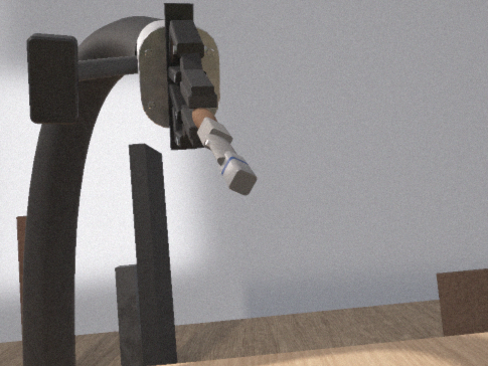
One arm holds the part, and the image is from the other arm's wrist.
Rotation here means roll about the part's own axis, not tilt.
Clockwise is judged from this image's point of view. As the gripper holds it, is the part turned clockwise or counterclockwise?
clockwise
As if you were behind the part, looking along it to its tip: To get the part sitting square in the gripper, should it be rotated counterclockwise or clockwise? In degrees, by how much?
29° clockwise
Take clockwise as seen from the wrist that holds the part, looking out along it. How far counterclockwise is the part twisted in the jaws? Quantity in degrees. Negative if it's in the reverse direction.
29
